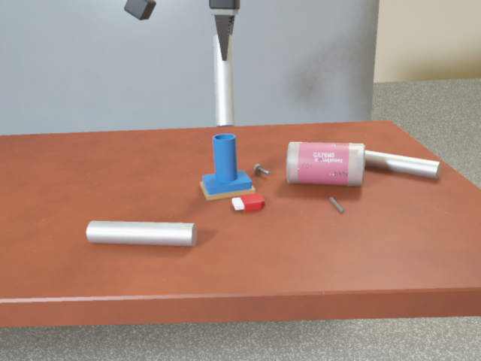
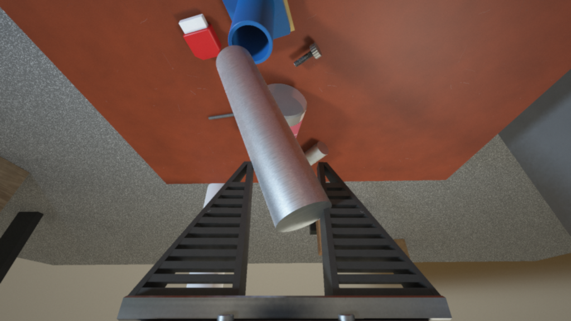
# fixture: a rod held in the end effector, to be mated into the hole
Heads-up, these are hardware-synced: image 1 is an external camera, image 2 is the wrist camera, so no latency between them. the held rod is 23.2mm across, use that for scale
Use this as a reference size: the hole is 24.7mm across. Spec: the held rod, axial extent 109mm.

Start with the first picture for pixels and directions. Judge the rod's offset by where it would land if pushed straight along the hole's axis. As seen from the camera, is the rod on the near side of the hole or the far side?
near
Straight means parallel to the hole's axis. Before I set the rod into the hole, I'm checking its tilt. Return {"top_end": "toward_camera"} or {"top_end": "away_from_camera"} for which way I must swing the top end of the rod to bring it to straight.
{"top_end": "toward_camera"}
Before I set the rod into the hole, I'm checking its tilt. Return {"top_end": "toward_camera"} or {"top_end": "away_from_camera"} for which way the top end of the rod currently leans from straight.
{"top_end": "away_from_camera"}
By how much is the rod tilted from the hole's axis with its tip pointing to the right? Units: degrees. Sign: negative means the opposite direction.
-2
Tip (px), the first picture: x=225, y=125
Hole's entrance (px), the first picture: x=224, y=136
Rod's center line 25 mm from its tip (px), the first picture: x=224, y=105
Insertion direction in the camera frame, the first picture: [0.04, 0.93, 0.37]
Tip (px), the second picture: x=234, y=63
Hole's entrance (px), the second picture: x=250, y=44
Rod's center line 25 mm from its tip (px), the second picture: x=245, y=86
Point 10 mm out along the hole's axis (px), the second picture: x=249, y=52
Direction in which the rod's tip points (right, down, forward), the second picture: [-0.36, -0.76, 0.53]
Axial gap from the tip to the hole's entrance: 16 mm
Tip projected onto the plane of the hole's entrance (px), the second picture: x=237, y=49
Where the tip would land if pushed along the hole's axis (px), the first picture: x=226, y=138
